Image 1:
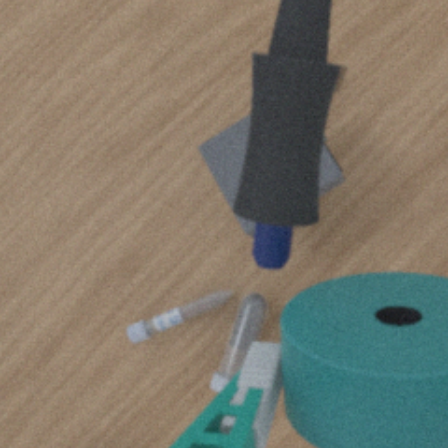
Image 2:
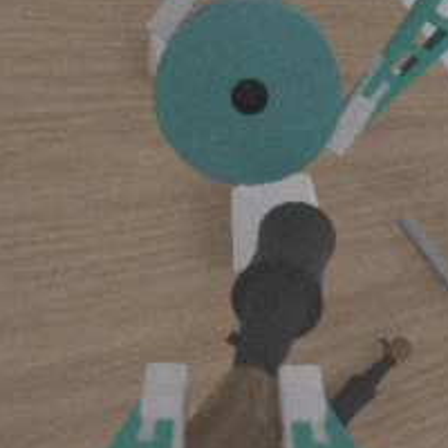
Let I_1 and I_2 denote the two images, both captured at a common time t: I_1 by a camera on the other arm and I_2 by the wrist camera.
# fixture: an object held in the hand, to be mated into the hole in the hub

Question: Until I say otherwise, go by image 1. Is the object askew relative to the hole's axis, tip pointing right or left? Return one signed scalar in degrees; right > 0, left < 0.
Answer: -7
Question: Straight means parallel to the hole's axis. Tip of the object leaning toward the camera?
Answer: Yes
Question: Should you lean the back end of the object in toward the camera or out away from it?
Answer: toward
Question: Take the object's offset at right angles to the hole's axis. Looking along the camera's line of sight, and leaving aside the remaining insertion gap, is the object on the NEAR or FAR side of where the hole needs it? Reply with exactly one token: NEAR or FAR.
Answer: FAR
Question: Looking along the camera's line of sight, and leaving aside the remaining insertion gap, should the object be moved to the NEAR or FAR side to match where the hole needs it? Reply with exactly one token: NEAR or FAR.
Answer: NEAR
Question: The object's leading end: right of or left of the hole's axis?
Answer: left
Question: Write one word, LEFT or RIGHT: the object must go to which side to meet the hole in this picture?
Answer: RIGHT
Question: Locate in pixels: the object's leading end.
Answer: [270, 265]
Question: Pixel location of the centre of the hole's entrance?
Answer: [398, 315]
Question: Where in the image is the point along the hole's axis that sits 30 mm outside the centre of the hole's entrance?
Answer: [403, 167]
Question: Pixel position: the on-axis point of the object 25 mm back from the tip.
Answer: [283, 155]
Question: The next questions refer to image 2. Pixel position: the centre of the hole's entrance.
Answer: [249, 96]
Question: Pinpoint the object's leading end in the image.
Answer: [302, 220]
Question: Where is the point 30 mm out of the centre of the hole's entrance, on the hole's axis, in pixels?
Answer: [244, 130]
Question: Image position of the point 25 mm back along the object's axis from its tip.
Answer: [289, 260]
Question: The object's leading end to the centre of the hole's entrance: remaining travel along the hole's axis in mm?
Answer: 1.8 mm
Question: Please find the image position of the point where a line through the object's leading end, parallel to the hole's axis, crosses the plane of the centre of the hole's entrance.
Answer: [302, 217]
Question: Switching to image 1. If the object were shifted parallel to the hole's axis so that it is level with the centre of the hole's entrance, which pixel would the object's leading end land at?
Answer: [270, 272]
